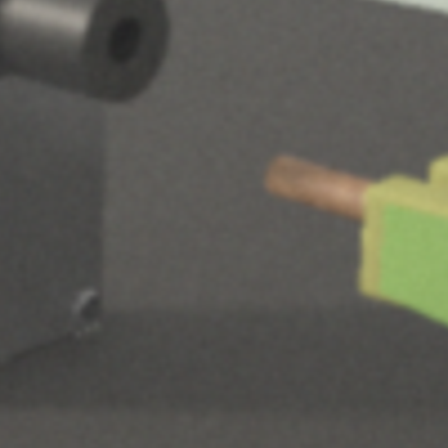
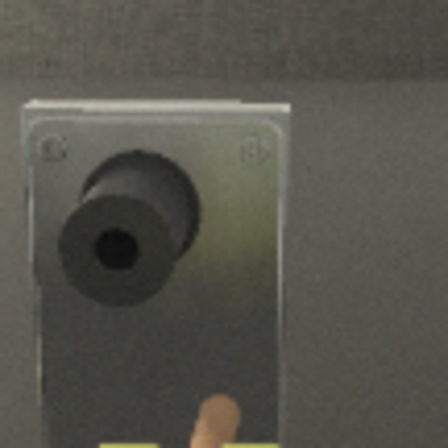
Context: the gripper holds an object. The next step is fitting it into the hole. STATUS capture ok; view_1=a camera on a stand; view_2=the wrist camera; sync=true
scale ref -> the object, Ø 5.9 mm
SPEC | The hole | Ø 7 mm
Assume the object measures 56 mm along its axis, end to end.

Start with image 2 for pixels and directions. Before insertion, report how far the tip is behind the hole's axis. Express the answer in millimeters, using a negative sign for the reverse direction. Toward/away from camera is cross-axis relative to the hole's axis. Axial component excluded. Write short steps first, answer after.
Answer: Image 2: tip at [219, 413], hole at [116, 251]
Image 1: tip at [279, 175], hole at [126, 41]
Let g be the gap along the axis, d the offset away from image 2's camera, and s the offset to the right in image 2
s ≈ 22.8 mm
In image 2 it looks 13.1 mm out along the axis: 0.3 g + 0.93 d - 0.22 s = 13.1
In image 1 it looks 27.2 mm out along the axis: 0.74 g + 0.02 d + 0.67 s = 27.2
Solving: g = 15.7 mm, d = 14.4 mm
Answer: 14.4
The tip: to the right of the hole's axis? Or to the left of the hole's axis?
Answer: right
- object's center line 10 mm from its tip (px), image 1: [329, 190]
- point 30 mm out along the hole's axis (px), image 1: [282, 80]
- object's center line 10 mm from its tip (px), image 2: [212, 441]
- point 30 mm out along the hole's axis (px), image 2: [82, 310]
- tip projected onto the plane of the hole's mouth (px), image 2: [225, 375]
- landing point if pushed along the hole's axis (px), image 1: [201, 152]
